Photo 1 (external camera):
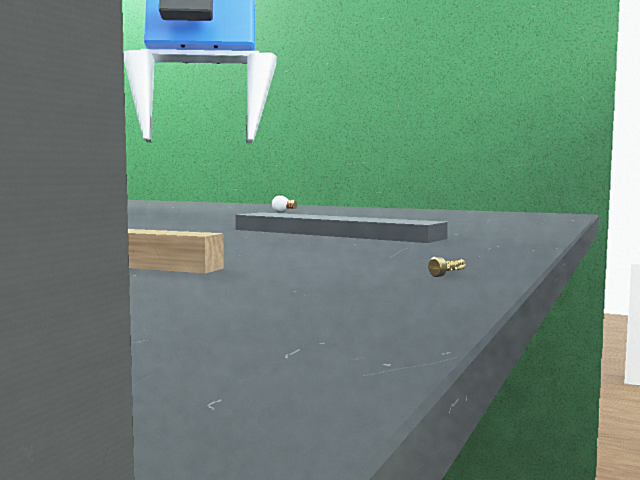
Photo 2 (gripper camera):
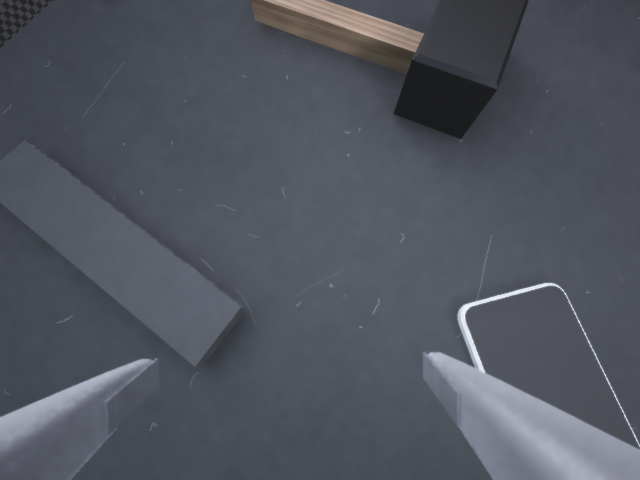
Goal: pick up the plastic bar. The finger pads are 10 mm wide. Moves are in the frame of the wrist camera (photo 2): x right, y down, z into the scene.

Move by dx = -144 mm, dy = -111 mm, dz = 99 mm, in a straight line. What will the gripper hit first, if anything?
Nothing

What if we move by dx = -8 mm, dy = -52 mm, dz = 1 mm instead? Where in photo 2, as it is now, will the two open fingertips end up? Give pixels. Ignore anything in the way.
(139, 229) and (400, 225)

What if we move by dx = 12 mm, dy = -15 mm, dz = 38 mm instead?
(225, 307) and (421, 303)
